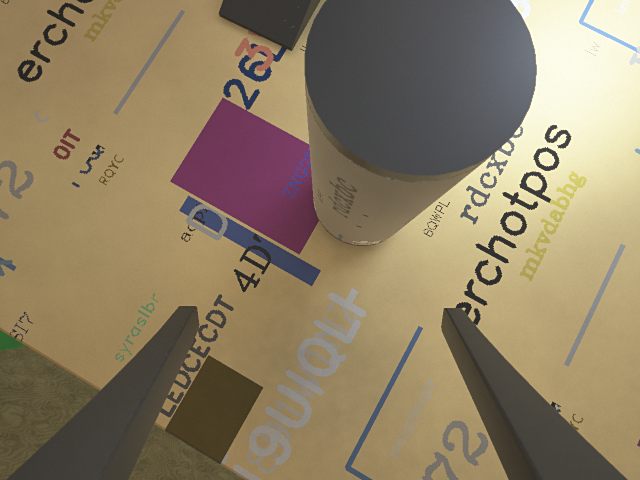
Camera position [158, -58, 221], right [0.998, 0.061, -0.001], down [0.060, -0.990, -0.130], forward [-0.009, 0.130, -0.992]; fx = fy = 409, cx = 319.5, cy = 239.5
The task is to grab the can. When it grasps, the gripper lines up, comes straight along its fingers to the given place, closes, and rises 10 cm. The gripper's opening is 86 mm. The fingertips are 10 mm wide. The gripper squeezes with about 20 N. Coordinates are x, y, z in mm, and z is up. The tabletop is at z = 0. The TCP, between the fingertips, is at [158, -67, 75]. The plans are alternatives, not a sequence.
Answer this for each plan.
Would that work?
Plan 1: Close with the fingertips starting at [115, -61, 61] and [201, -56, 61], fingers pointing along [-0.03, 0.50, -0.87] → No.
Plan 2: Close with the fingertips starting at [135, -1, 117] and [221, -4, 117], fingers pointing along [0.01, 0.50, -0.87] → Yes.
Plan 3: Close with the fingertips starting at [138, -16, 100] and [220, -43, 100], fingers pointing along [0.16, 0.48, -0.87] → No.
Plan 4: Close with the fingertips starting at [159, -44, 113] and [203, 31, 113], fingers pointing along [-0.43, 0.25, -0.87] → Yes.
